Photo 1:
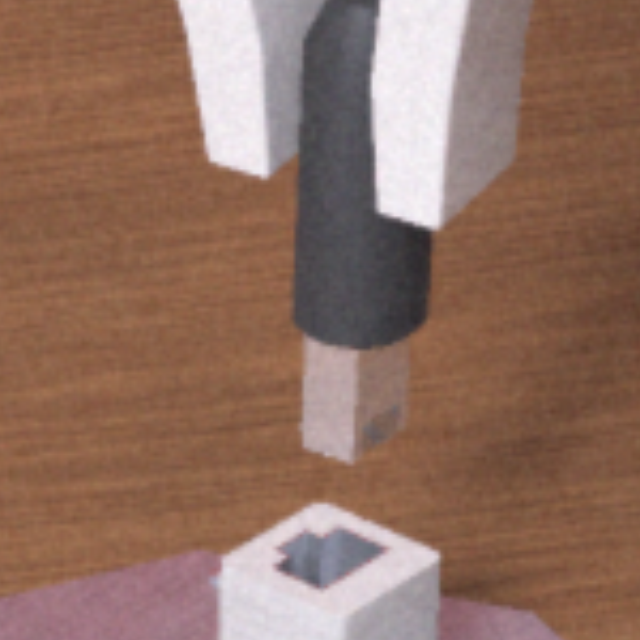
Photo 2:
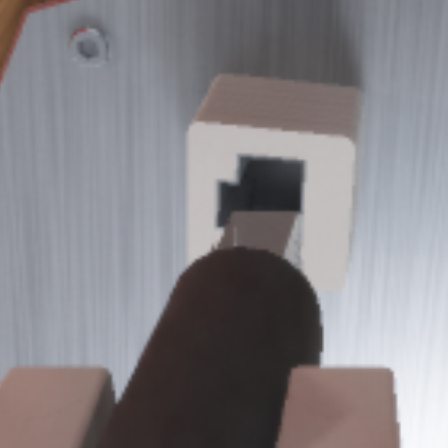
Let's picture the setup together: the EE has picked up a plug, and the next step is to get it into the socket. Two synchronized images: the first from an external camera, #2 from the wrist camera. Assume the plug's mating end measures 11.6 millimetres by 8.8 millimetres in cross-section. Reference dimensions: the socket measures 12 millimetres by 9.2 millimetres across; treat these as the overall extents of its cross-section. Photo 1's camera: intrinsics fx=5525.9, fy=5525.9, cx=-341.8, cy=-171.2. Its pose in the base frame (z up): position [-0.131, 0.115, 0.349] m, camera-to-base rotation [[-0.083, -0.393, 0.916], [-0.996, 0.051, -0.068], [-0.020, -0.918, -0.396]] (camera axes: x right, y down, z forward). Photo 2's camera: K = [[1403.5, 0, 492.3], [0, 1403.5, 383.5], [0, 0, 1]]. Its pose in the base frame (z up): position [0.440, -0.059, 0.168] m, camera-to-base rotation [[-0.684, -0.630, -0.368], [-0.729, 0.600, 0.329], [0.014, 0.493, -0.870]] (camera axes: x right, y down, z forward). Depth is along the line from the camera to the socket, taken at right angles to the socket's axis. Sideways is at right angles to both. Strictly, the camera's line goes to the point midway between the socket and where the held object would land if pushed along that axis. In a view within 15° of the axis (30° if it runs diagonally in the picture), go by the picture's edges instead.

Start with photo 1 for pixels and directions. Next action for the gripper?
Roll the plug 7° clockwise, as seen from its rear end. Shift the plug 2.2 mm to the left and 0.5 mm away from the viewer. Then guide it straight in.
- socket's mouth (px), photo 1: (330, 558)
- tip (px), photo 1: (354, 438)
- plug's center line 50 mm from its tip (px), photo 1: (373, 34)
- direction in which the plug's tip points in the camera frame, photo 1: [0.00, 0.93, 0.37]
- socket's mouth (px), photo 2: (269, 209)
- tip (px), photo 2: (270, 263)
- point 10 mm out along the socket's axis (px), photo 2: (257, 245)
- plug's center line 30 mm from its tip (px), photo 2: (221, 402)
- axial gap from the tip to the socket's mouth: 16.2 mm
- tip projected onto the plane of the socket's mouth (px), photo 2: (288, 203)
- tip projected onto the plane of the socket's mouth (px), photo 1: (350, 561)
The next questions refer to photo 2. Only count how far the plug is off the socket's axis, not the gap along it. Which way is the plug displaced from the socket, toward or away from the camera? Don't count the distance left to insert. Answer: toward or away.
toward
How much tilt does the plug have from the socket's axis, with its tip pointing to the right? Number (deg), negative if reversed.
+1
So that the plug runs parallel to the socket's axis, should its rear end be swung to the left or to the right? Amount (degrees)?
right, 1°
